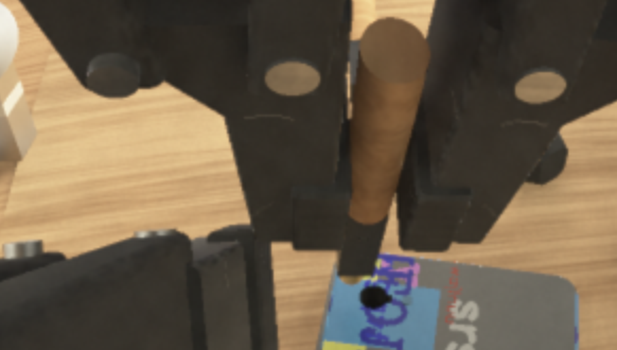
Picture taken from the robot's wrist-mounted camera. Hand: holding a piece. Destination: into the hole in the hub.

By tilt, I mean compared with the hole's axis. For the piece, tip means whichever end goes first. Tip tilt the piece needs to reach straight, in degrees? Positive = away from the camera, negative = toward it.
-11.9°

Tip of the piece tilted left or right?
Left

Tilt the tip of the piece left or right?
Right

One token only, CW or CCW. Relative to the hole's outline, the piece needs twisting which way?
CW

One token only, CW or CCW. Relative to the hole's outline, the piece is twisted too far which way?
CCW

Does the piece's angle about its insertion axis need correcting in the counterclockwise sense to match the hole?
No.

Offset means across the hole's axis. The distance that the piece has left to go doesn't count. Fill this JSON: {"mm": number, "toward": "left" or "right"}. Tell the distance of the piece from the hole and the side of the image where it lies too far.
{"mm": 4.0, "toward": "left"}

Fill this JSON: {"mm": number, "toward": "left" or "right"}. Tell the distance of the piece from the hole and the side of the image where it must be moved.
{"mm": 4.0, "toward": "right"}
